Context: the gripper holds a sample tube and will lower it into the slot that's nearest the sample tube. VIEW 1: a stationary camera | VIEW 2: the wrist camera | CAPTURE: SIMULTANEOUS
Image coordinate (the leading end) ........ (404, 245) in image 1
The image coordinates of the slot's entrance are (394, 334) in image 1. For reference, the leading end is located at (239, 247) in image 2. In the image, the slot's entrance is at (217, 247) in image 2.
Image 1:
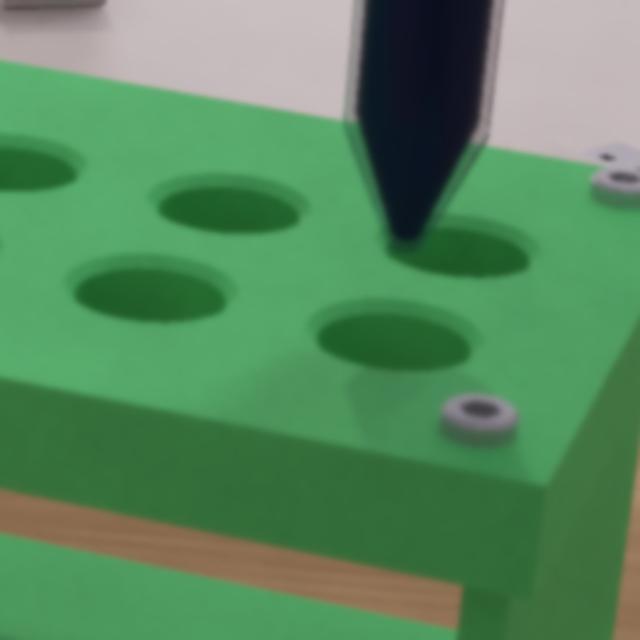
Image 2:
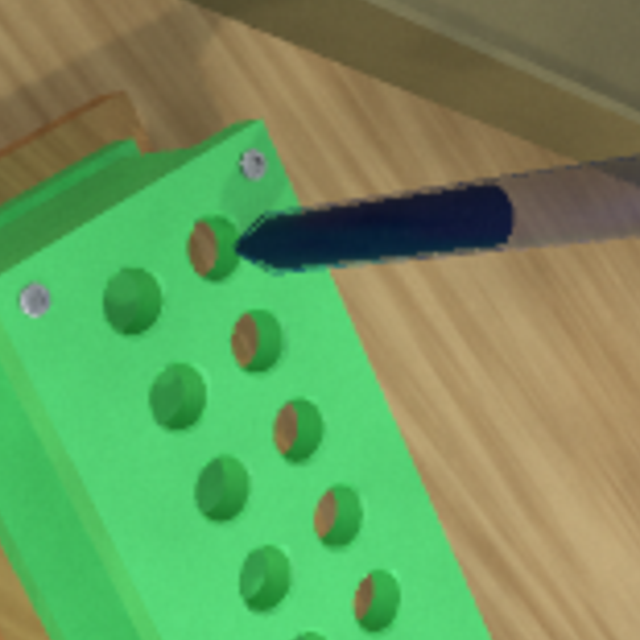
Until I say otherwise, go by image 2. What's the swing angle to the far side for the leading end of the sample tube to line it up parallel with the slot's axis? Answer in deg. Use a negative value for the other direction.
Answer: +4
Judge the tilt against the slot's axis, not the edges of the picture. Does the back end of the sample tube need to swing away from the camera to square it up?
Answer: No
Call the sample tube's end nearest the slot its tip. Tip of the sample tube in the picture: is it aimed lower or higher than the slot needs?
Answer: lower
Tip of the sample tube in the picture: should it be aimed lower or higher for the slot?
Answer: higher
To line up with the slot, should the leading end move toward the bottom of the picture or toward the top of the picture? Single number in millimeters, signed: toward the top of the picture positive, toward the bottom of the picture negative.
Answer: +0.1
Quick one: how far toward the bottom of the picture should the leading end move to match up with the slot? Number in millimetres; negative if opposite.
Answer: -0.1
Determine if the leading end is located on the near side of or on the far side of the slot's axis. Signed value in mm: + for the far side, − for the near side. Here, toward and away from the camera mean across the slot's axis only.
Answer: -0.1
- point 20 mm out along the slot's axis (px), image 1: (424, 32)
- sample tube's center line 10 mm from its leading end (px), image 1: (419, 99)
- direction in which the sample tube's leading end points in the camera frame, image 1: [-0.07, 0.82, 0.56]
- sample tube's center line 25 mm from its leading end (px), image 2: (352, 233)
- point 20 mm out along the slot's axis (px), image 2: (295, 245)
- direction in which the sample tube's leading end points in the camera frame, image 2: [-0.63, 0.11, 0.77]
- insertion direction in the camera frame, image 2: [-0.57, 0.05, 0.82]
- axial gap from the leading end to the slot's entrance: 6.0 mm
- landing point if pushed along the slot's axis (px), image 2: (217, 248)
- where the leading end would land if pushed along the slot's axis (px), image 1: (395, 333)
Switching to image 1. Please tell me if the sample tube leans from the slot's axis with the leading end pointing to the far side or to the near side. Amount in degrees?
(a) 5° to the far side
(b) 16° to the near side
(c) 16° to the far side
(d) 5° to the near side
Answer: a
